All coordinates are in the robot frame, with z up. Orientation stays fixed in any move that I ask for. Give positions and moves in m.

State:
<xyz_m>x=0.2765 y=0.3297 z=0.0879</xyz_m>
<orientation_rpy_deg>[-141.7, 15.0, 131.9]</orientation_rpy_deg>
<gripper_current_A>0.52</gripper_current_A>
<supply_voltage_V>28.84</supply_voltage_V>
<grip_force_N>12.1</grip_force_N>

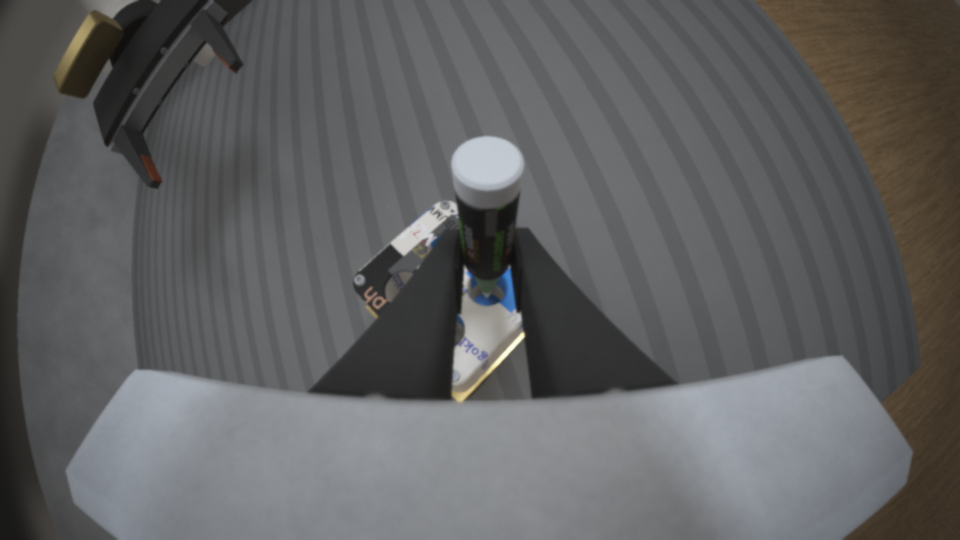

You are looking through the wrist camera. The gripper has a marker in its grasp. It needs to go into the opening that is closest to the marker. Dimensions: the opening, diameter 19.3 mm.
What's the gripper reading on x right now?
0.2765
